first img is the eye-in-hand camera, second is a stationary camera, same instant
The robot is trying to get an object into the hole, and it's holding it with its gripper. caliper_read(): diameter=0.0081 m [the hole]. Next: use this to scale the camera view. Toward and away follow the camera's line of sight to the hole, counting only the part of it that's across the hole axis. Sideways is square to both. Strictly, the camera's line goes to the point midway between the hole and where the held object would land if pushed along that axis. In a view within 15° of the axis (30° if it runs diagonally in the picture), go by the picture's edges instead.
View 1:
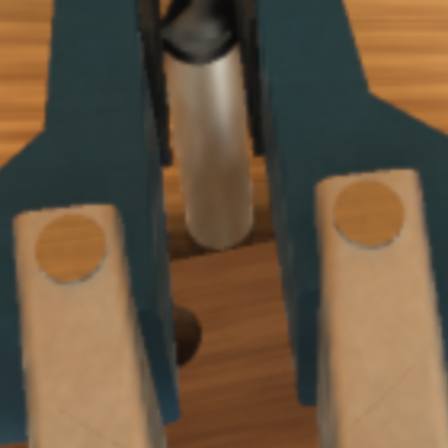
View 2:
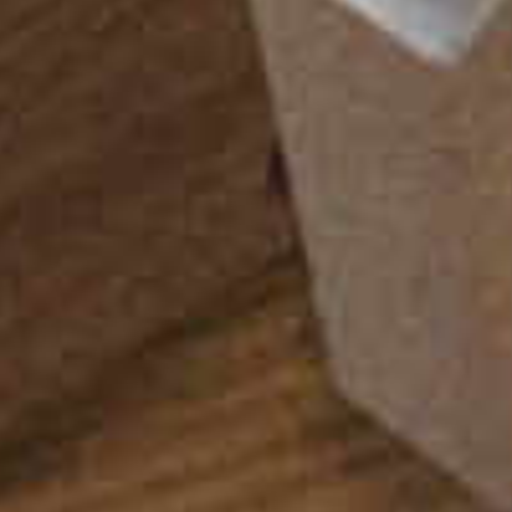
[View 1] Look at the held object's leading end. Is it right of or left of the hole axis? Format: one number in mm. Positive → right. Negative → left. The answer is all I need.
10.7

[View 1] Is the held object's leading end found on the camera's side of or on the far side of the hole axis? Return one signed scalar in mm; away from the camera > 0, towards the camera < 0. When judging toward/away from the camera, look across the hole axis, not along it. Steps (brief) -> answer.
View 1: leading end at (219, 220), hole at (168, 337)
View 2: leading end at (319, 323), hole at (295, 159)
Let g be the gap along the axis, d the offset away from view 1's camera, and s the offset to the right in view 1
s ≈ 10.7 mm
In view 1 it looks 8.5 mm out along the axis: 0.44 g + 0.9 d - 0.07 s = 8.5
In view 2 it looks 9.4 mm out along the axis: 0.84 g + 0.48 d - 0.25 s = 9.4
Solving: g = 11.8 mm, d = 4.5 mm
Answer: 4.5

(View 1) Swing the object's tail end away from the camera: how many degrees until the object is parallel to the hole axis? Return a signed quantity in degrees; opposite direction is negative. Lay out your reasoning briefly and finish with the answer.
Leading end at (219, 220)
30 mm back along its center line: (204, 78)
If it were straight, that would be at (167, 75)
The difference has a component of 16.2 px towards the camera
At about 8.28 px/mm, that's 16.2 / 8.28 = 2.0 mm
Its tail end leans asin(2.0 / 30) = 4° that way, so its leading end points away from the camera
Answer: 4

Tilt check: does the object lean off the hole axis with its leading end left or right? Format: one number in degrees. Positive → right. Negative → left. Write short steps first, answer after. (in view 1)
Leading end at (219, 220)
30 mm back along its center line: (204, 78)
If it were straight, that would be at (167, 75)
The difference has a component of 32.2 px right
At about 10.14 px/mm, that's 32.2 / 10.14 = 3.2 mm
Its tail end leans asin(3.2 / 30) = 6° that way, so its leading end points left
Answer: -6
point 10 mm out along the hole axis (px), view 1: (150, 300)
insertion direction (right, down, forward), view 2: [-0.71, -0.50, 0.50]
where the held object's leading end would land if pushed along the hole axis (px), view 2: (225, 266)
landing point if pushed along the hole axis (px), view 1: (236, 267)

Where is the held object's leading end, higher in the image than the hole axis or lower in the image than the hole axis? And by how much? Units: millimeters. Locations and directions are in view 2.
lower, 11.6 mm

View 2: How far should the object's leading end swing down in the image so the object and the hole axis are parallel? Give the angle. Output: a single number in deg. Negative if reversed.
4
